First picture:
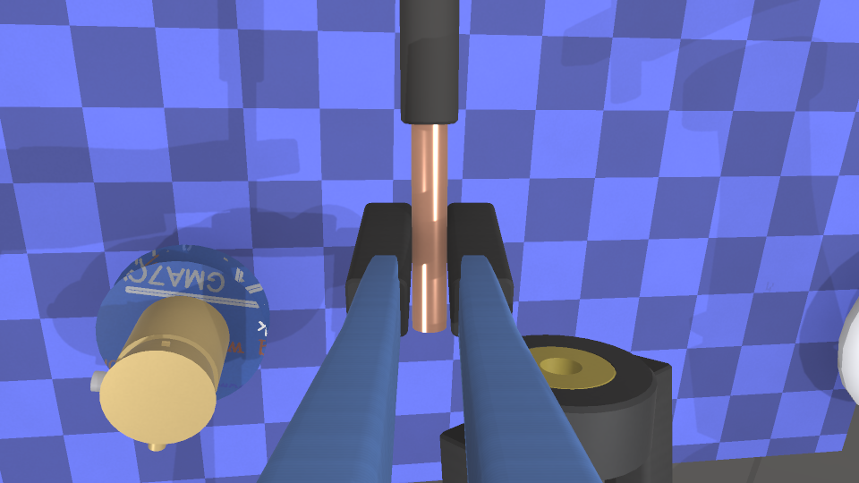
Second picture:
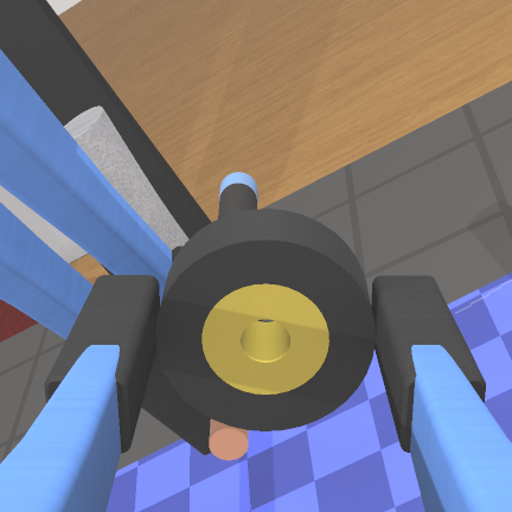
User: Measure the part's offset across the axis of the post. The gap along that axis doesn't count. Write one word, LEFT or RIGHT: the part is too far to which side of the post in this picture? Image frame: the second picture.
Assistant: RIGHT
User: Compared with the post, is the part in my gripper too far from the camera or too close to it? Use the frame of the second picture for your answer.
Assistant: It's too close to the camera.
